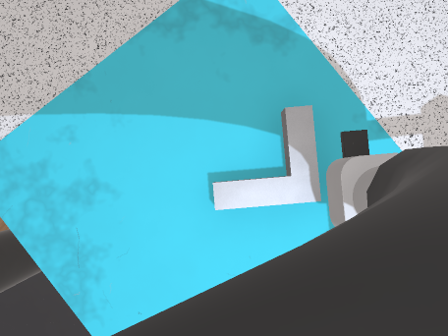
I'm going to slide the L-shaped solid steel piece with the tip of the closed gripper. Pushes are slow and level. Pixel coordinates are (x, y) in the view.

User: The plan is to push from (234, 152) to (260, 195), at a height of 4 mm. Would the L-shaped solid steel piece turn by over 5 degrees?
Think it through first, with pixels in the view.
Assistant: In the view, it goes mostly down.
The center of mass is at (278, 171).
The push's line passes left of the center of mass.
Pushing down, left of the center of mass, turns it counterclockwise.
Answer: Yes.
